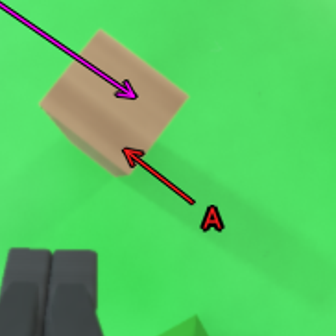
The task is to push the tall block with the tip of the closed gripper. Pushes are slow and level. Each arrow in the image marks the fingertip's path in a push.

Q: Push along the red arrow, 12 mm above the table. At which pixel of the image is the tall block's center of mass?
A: (109, 127)

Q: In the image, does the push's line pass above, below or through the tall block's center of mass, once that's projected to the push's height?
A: Through it

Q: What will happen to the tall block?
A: It slides along with almost no turn.
